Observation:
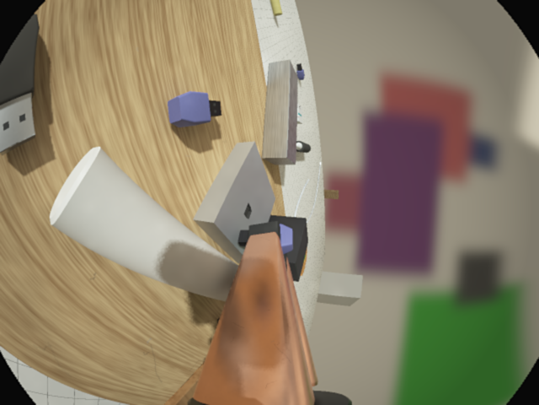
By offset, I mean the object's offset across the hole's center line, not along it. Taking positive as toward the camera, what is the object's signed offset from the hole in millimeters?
+7.9 mm
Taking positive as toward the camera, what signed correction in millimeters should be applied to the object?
-7.9 mm
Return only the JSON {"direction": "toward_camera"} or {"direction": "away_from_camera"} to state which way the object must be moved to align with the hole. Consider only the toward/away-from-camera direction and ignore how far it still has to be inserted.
{"direction": "away_from_camera"}
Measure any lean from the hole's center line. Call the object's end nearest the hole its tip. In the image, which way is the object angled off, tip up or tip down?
Tip down
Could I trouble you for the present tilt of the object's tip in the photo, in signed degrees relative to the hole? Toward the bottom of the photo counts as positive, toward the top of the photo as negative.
+7°
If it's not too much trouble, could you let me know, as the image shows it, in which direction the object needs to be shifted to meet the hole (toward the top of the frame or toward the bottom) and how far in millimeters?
Toward the top of the frame, 16.8 mm
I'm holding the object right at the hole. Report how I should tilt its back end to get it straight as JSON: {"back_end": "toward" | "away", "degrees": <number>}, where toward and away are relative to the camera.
{"back_end": "toward", "degrees": 11}
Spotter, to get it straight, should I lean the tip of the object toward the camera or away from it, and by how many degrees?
Away from the camera, 11°
